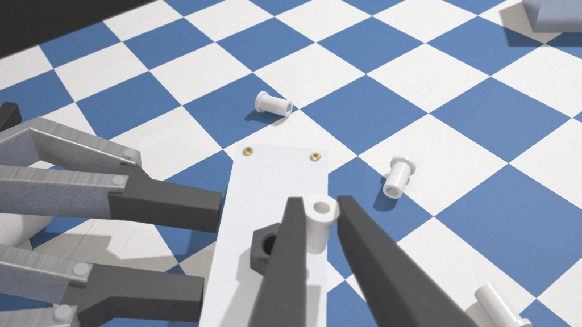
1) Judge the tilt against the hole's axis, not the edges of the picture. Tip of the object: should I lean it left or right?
Right.
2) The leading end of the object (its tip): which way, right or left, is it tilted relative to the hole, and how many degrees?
Left, 3°
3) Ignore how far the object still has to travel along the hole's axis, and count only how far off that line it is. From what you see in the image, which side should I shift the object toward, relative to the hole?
The left
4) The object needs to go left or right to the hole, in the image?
Left
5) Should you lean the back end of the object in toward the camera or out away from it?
toward
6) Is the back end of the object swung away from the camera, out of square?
Yes
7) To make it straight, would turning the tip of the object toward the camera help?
No
